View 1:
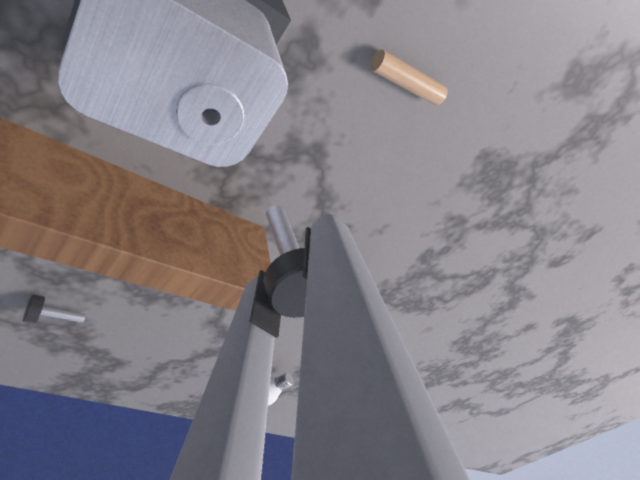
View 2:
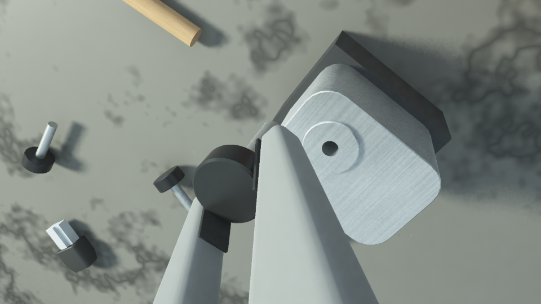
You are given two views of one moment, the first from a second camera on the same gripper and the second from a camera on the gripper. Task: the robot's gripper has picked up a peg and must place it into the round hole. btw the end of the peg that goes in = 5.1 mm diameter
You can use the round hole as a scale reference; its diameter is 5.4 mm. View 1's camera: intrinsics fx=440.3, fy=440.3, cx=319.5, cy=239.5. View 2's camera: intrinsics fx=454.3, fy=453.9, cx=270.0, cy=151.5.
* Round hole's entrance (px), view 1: (211, 117)
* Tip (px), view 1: (275, 213)
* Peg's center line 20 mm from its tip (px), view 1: (293, 262)
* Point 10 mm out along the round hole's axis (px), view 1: (212, 136)
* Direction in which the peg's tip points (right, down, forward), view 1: [-0.29, -0.63, 0.72]
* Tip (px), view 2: (272, 129)
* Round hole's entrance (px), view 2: (330, 148)
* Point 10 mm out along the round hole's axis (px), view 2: (326, 161)
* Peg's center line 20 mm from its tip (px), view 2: (245, 167)
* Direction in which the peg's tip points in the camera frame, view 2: [0.31, -0.47, 0.82]
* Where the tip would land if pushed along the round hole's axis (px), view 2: (290, 100)
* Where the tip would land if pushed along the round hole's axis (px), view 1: (263, 156)
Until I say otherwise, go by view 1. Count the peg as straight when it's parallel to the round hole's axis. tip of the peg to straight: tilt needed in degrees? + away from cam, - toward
-6°
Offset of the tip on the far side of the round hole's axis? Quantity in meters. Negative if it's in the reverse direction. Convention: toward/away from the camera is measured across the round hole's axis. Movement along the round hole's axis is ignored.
+0.0153
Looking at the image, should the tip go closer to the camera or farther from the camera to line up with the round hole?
Closer
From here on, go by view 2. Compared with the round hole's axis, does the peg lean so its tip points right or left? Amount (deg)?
3° right
